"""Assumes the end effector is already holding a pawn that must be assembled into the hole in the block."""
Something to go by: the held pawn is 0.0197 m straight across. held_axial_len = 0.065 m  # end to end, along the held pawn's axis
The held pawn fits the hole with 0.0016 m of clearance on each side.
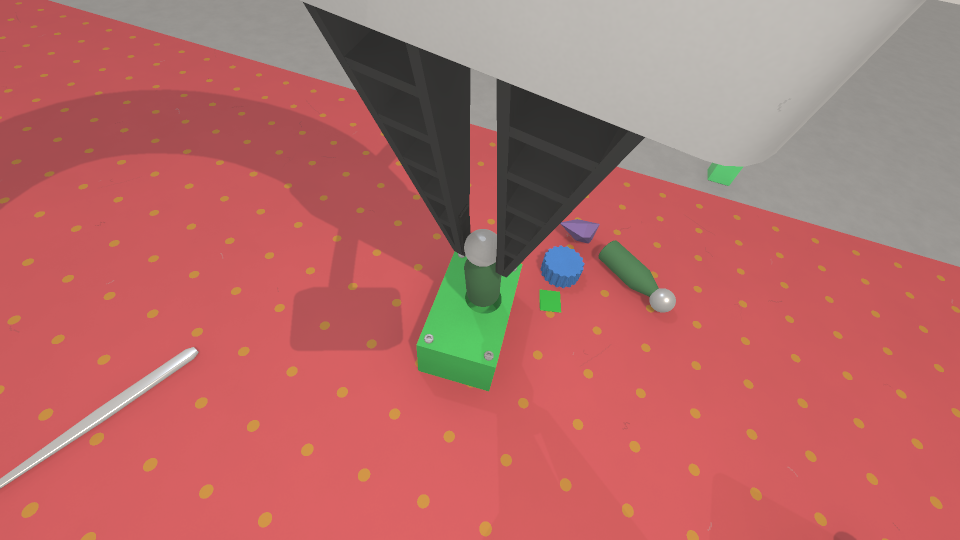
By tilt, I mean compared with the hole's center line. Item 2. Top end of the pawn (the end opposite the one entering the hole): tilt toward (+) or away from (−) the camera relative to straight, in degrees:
14.1°

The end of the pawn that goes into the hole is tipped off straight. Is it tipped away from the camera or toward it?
away

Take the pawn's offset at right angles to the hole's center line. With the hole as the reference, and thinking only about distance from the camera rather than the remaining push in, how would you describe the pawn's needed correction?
Further from the camera

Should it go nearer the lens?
No

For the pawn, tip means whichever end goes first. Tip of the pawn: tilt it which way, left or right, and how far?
3.4° to the left

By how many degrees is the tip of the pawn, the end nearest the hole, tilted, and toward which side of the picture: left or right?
3.4° to the right
